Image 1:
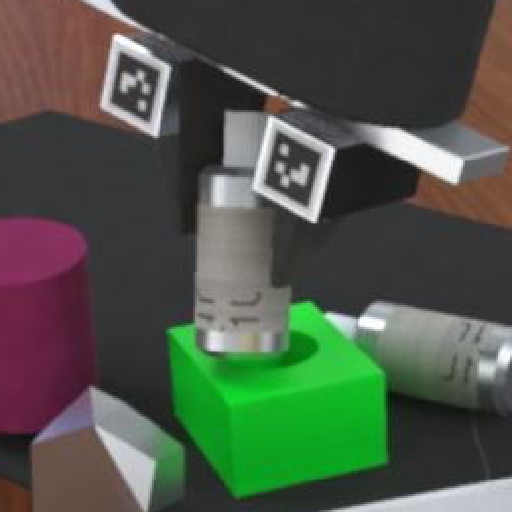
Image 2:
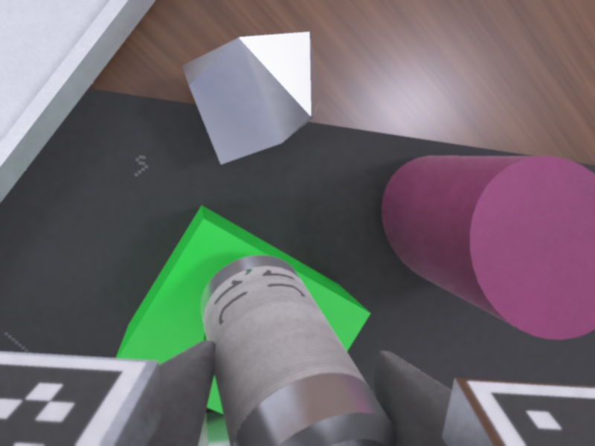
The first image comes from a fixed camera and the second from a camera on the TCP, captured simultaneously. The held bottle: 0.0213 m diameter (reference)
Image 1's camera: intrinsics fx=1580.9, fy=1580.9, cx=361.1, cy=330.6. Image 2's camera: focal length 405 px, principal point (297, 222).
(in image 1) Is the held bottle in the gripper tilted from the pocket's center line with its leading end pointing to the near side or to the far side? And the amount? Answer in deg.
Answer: 17 deg to the near side

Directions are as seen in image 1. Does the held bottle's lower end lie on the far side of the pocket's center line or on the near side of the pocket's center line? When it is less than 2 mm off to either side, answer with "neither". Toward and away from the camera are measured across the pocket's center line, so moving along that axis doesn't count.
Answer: Near side

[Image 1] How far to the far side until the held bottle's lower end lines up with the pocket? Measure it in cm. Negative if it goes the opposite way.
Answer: 1.0

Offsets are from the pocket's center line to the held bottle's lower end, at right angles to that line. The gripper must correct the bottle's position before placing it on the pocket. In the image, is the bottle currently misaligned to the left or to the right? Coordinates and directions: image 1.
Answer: To the left

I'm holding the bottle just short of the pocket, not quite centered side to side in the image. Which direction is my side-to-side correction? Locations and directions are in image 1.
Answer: Rightward.

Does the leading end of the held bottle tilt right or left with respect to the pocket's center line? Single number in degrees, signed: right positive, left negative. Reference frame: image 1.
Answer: -5

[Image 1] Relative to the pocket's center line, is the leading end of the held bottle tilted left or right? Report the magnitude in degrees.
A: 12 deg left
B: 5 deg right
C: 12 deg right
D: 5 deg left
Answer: D
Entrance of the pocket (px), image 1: (269, 348)
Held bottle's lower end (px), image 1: (241, 354)
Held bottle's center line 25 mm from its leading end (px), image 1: (245, 244)
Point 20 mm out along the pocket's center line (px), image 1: (264, 268)
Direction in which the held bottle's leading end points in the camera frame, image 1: [-0.04, 0.99, 0.12]
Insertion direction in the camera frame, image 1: [0.03, 0.91, 0.41]
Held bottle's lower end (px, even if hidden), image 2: (250, 294)
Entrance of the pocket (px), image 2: (256, 339)
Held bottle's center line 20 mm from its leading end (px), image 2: (278, 361)
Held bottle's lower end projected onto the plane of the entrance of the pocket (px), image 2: (248, 289)
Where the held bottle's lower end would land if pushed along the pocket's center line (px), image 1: (242, 368)
